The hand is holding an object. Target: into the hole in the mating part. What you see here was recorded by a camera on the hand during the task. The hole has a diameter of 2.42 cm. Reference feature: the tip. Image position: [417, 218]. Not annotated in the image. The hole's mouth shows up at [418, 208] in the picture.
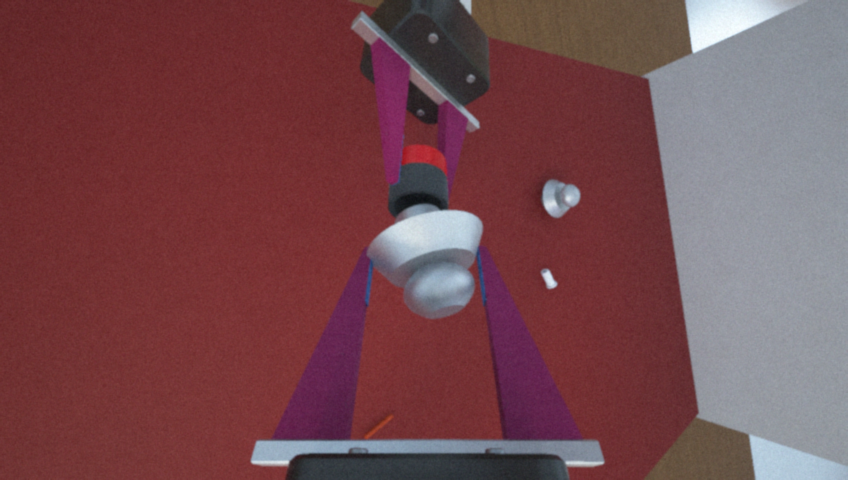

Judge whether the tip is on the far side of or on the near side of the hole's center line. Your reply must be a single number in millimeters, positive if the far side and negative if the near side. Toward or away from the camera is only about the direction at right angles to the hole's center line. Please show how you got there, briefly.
Tip at [417, 218], hole at [418, 208]
Gap along the axis ≈ 5.6 mm
Pushed straight in, it lands at [417, 208]
Its miss has a component of 0.1 px to the near side
Scale that way ≈ 1.13 px/mm
Offset = 0.1 / 1.13 = 0.1 mm
Answer: -0.1

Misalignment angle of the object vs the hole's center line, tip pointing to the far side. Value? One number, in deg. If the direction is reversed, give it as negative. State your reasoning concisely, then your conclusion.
Tip at [417, 218]
30 mm back along its center line: [433, 272]
If it were straight, that would be at [417, 274]
The difference has a component of 0.1 px to the far side
At about 0.87 px/mm, that's 0.1 / 0.87 = 0.1 mm
Its tail end leans asin(0.1 / 30) = 0° that way
Answer: 0

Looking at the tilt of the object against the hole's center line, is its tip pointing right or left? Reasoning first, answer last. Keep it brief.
Tip at [417, 218]
30 mm back along its center line: [433, 272]
If it were straight, that would be at [417, 274]
The difference has a component of 16.7 px right
At about 2.23 px/mm, that's 16.7 / 2.23 = 7.5 mm
Its tail end leans asin(7.5 / 30) = 14° that way, so its tip points left
Answer: Left

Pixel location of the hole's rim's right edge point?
[442, 208]

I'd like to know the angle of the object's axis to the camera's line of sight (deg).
59

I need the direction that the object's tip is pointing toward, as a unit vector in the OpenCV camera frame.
[-0.25, -0.85, 0.47]
